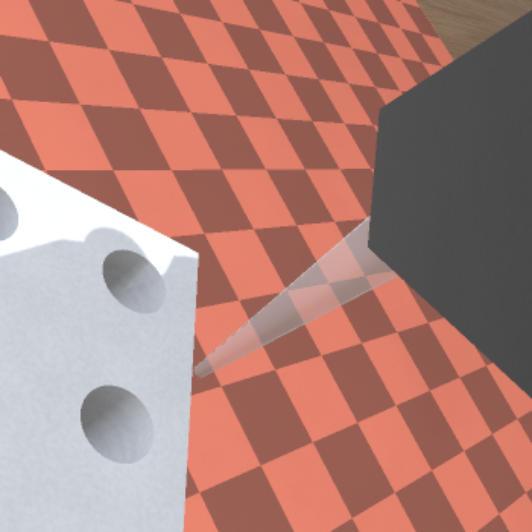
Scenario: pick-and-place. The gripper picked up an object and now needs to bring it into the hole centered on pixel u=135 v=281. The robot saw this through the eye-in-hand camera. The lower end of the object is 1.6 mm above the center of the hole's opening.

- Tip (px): (199, 371)
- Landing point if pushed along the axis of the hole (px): (192, 376)
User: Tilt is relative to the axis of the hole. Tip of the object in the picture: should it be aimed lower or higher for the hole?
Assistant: lower
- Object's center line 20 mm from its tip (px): (286, 312)
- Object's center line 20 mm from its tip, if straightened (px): (285, 305)
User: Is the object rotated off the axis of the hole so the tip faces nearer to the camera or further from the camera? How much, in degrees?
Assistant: 2 deg further
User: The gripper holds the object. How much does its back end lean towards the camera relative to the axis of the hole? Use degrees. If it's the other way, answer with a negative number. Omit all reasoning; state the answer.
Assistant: 2
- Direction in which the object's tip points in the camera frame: [-0.75, 0.52, 0.41]
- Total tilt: 3 deg
